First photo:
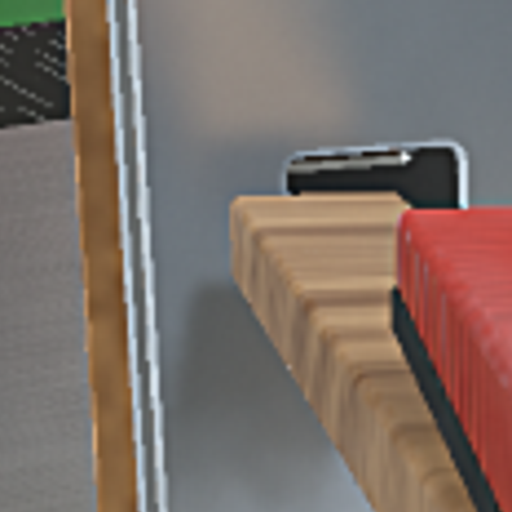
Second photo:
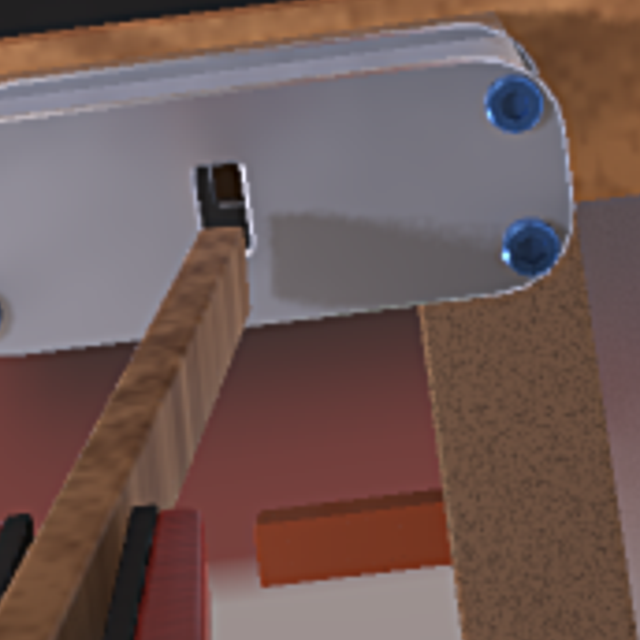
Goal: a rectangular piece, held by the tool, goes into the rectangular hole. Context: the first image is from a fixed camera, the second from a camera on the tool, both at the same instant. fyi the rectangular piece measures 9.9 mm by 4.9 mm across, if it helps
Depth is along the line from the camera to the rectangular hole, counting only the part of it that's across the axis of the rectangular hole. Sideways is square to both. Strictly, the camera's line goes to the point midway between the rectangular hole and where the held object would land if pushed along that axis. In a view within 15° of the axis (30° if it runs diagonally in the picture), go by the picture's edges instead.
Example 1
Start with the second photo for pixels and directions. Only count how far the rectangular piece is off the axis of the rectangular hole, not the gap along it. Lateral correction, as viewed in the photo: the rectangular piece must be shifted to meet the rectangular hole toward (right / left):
Left
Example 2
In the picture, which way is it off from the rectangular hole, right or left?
right
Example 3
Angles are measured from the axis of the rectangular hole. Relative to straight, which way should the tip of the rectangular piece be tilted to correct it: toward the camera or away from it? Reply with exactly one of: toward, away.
away
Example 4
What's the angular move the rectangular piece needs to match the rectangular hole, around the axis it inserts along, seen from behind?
3.2 degrees counterclockwise
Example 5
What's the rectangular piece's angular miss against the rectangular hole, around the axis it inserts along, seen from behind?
3.2 degrees clockwise
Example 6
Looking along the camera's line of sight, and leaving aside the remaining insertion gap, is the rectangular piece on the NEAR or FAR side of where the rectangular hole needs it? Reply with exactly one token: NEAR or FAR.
FAR
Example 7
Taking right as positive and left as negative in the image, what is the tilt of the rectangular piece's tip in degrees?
5.5°
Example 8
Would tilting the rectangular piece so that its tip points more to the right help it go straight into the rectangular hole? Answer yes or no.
no
